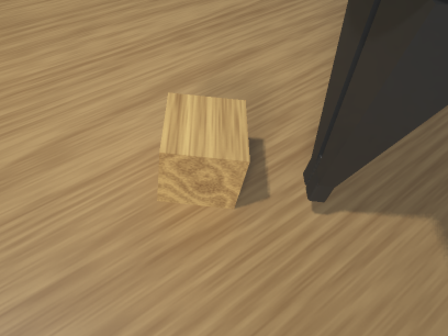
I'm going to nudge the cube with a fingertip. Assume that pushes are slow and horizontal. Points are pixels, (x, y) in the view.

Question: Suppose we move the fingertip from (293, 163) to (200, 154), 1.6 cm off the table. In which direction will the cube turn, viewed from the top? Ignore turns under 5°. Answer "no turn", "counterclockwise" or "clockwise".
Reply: no turn
